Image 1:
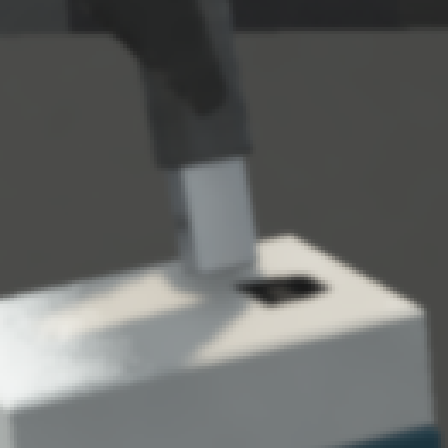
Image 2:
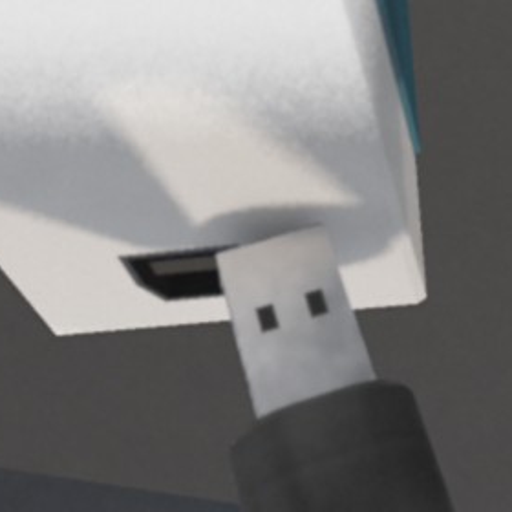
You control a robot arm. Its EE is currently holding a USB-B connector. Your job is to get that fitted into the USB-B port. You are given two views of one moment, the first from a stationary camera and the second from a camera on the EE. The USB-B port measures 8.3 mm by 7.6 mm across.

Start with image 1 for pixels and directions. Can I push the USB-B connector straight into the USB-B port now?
Not yet. Swing the USB-B connector's tail end 5° to the right and 15° nearer to the camera, pivoting on its leading end. Twist it 9° anticlockwise, as seen from its tail end. Move the USB-B connector 7 mm to the right and 5 mm nearer to the camera. Then push it straight in.
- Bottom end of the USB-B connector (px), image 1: [222, 268]
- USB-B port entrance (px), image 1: [284, 289]
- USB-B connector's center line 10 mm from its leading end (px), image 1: [207, 179]
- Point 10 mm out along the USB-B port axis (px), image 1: [277, 201]
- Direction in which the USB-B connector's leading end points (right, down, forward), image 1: [0.17, 0.98, -0.14]
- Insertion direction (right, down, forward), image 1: [0.08, 0.99, 0.13]
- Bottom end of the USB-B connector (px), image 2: [271, 259]
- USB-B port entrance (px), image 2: [191, 274]
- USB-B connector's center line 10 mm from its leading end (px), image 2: [311, 392]
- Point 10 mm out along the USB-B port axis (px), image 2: [184, 409]
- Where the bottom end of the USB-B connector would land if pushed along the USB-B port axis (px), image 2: [271, 243]
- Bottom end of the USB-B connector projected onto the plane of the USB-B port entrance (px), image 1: [223, 279]
